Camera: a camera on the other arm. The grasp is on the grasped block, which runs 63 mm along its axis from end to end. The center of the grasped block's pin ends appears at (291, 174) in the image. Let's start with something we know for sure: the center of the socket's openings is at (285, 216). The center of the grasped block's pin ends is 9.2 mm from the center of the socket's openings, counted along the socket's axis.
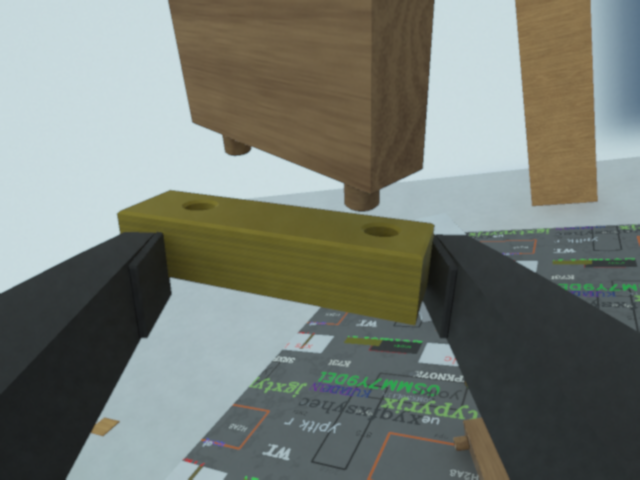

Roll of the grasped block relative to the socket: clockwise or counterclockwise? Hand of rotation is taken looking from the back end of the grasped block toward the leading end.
clockwise

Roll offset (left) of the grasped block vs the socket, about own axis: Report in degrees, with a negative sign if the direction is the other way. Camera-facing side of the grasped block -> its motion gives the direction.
29
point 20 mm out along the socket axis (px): (284, 133)

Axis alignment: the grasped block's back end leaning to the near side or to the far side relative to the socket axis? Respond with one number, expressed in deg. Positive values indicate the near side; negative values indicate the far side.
9
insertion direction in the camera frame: [-0.02, 0.93, 0.38]
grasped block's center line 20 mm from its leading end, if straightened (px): (291, 89)

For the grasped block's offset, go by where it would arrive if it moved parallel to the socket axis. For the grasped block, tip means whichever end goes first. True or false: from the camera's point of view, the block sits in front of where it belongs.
False

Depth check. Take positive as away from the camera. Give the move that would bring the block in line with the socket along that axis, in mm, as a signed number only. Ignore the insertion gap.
-4.5
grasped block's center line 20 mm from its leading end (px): (284, 91)
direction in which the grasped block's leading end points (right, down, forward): [0.05, 0.85, 0.52]

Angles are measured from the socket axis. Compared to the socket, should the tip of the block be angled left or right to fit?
Left.

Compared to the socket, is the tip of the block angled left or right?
Right.
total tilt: 10°
